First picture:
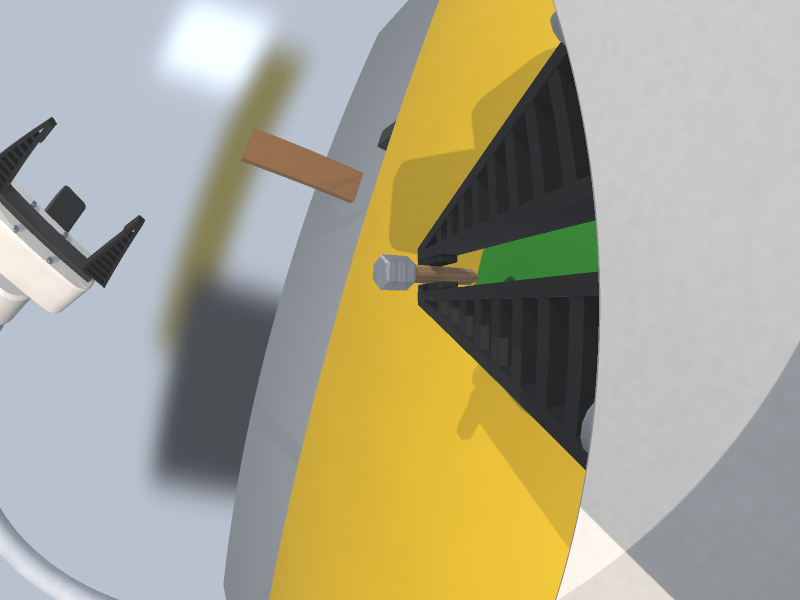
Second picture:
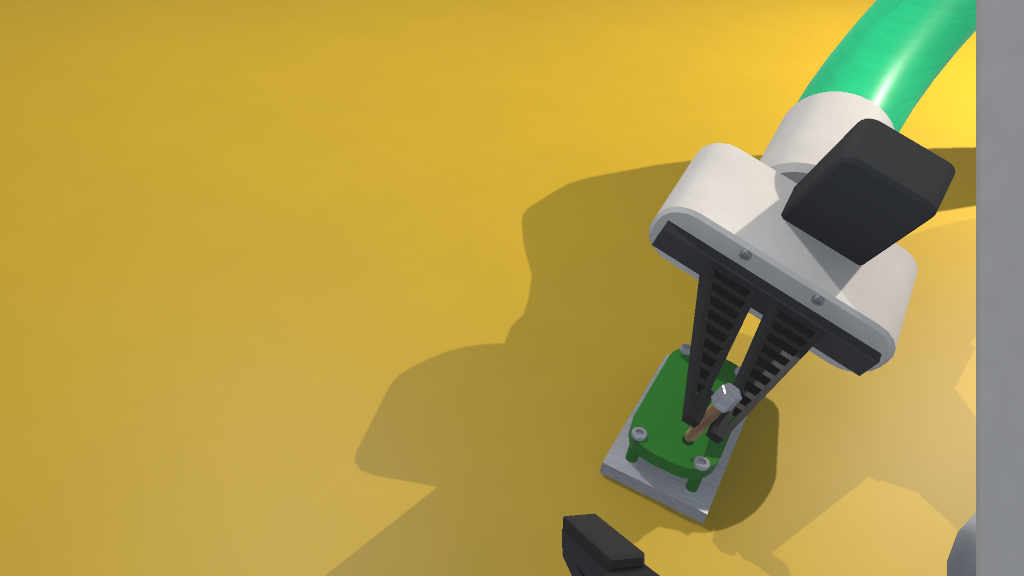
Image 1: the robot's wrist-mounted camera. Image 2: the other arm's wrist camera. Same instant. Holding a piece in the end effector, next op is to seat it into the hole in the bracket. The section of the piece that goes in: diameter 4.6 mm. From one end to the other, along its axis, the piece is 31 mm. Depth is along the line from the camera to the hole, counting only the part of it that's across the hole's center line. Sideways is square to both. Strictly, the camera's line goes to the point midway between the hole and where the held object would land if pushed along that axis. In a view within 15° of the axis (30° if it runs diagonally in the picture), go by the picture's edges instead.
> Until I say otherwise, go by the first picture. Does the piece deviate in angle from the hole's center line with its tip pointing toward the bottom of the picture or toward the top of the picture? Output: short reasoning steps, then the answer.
Tip at (475, 277)
30 mm back along its center line: (382, 272)
If it were straight, that would be at (384, 239)
The difference has a component of 30.9 px toward the bottom of the picture
At about 4.19 px/mm, that's 30.9 / 4.19 = 7.4 mm
Its rear end leans asin(7.4 / 30) = 14° that way, so its tip points toward the top of the picture
Final answer: up
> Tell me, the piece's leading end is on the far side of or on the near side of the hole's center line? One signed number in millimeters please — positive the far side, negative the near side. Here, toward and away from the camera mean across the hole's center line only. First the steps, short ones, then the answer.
The first picture: tip at (475, 277), hole at (508, 285)
The second picture: tip at (687, 439), hole at (688, 440)
Let g be the gap along the axis, d the offset away from the first picture's camera, and s the offset downward in the first picture
s ≈ 1.8 mm
In the first picture it looks 9.4 mm out along the axis: 0.72 g + 0.69 d - 0.01 s = 9.4
In the second picture it looks 0.3 mm out along the axis: 0.72 g - 0.66 d - 0.22 s = 0.3
Solving: g = 6.9 mm, d = 6.5 mm
Final answer: 6.5
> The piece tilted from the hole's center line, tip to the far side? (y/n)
yes
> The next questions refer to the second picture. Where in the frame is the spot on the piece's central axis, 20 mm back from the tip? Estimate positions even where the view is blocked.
(716, 408)
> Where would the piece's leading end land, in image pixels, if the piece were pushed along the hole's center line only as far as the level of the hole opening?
(683, 451)
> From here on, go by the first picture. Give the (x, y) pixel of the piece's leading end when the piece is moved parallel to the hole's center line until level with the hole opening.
(492, 284)
